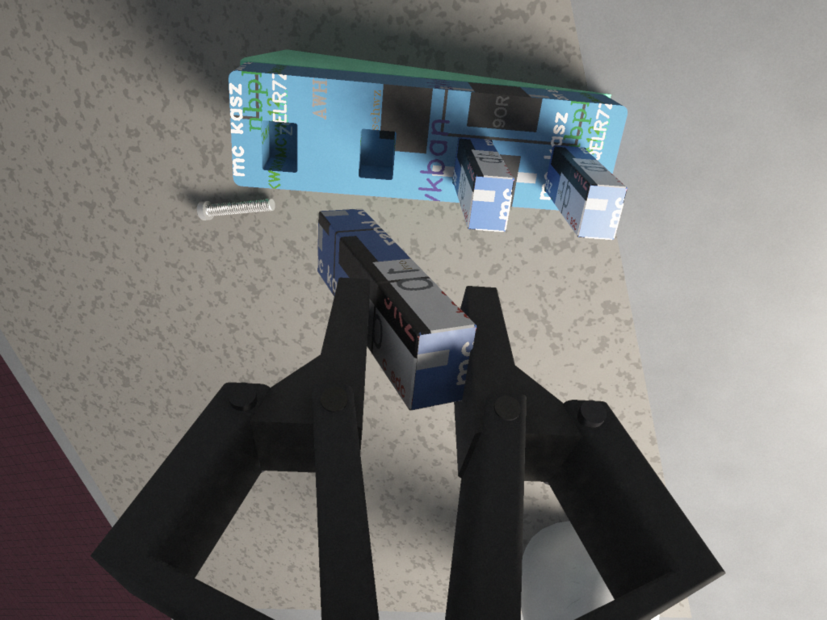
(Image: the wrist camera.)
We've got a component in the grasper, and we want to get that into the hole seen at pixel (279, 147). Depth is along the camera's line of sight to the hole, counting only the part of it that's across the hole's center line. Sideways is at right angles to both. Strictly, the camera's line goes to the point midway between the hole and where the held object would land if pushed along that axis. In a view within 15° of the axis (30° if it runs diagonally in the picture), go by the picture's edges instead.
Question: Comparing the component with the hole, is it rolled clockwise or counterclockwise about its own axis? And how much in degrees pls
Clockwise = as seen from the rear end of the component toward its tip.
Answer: 0.0°
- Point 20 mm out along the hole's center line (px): (270,162)
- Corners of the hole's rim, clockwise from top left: (261,120), (297,123), (297,172), (262,170)
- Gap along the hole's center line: 73 mm
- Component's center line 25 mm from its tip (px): (372,281)
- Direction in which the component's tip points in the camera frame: [-0.40, -0.47, 0.79]
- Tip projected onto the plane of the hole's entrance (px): (352,163)
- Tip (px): (339,240)
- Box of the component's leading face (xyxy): [316, 207, 363, 272]
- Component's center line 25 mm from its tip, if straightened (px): (333,282)
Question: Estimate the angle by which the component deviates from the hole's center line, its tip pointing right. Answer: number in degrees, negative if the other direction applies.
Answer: -20.2
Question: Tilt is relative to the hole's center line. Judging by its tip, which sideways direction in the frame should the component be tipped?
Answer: Right
